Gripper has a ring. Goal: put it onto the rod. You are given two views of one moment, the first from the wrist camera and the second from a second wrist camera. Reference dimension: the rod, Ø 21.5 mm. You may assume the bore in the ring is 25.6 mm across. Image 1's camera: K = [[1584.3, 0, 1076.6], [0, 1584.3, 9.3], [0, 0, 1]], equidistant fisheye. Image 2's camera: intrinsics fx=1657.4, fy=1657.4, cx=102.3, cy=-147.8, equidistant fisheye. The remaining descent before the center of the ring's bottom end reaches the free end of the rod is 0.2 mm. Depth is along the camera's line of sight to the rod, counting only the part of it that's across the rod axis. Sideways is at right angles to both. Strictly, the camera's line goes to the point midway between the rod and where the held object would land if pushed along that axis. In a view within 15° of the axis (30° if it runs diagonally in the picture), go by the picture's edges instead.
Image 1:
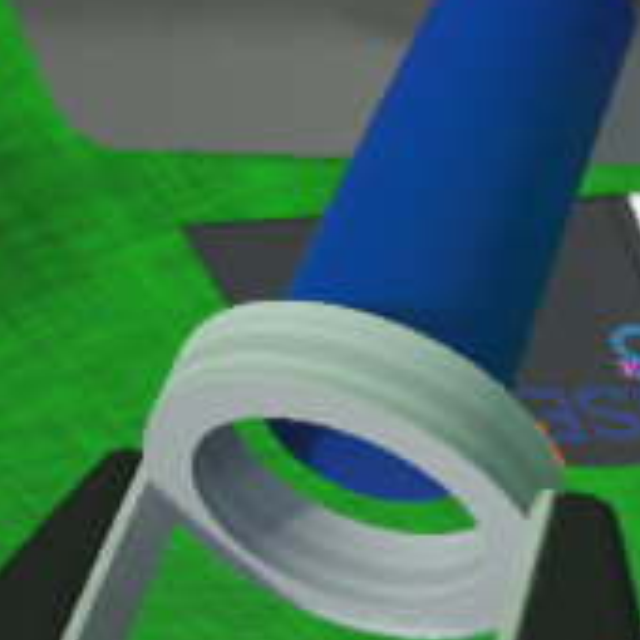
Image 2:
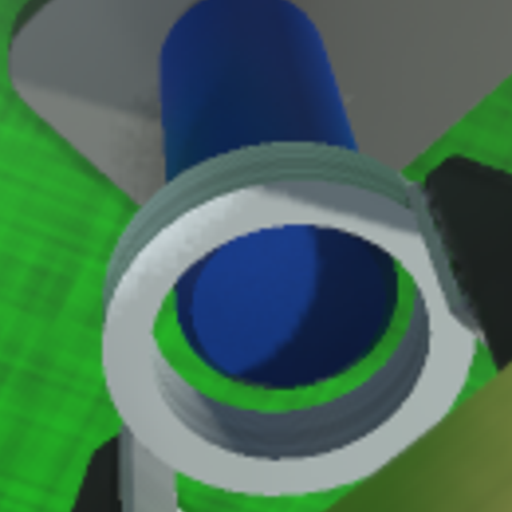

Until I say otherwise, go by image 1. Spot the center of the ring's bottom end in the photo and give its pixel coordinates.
(367, 442)
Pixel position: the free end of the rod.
(363, 434)
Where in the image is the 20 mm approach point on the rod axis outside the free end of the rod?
(290, 637)
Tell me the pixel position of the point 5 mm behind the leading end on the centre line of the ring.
(349, 490)
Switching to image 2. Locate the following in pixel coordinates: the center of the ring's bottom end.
(282, 301)
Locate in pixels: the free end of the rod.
(289, 305)
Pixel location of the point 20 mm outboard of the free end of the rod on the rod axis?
(311, 424)
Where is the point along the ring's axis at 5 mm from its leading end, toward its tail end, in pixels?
(287, 329)
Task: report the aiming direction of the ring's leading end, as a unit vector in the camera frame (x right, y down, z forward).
[0.00, -0.26, 0.96]
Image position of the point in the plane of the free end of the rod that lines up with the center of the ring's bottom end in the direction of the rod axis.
(282, 300)
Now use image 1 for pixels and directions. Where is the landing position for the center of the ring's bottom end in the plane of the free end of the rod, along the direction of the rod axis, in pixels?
(367, 440)
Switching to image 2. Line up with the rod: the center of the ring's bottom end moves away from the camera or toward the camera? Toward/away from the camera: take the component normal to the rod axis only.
Away
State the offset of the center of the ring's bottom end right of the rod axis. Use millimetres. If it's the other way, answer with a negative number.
-0.5
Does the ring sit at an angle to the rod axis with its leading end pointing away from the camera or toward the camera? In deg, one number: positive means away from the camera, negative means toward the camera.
-0.1
